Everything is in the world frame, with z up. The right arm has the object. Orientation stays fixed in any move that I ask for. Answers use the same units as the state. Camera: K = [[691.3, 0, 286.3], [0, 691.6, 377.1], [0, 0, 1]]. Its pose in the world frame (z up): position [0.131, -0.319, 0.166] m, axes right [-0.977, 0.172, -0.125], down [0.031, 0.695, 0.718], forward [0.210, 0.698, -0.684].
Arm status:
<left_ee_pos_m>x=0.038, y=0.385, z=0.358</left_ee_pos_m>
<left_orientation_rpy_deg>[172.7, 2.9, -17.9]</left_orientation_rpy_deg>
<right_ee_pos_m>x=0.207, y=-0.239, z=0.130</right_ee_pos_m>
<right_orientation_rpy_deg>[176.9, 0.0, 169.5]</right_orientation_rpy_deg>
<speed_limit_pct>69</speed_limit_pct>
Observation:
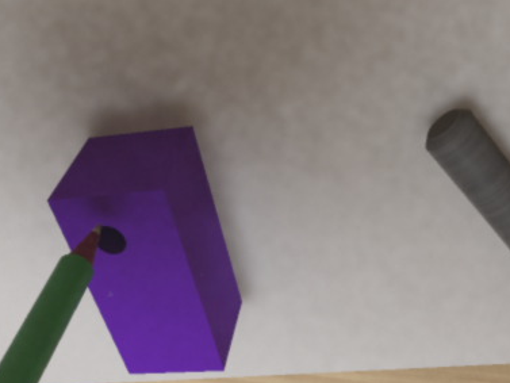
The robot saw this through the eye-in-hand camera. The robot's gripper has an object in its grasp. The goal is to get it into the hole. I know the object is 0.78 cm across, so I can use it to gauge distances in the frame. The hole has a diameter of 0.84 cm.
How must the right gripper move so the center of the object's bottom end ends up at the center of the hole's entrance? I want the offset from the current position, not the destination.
x=0.001, y=0.006, z=-0.003
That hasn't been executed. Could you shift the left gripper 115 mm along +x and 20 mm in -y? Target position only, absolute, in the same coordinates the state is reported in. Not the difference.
x=0.153, y=0.365, z=0.358
